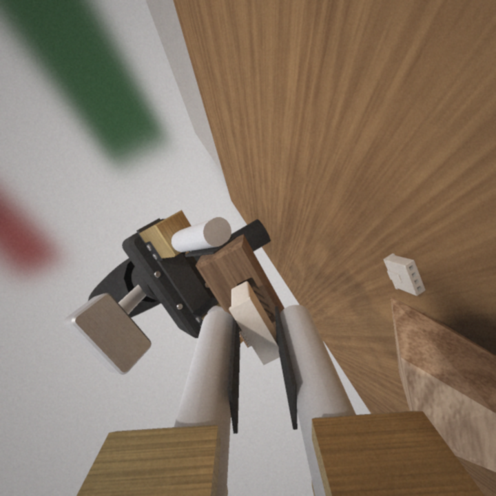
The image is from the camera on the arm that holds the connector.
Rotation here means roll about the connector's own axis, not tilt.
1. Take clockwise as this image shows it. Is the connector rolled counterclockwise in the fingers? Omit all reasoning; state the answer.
Yes

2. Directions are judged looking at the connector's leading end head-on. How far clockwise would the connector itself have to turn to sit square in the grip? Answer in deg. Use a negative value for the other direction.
-24

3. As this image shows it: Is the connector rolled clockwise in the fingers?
No
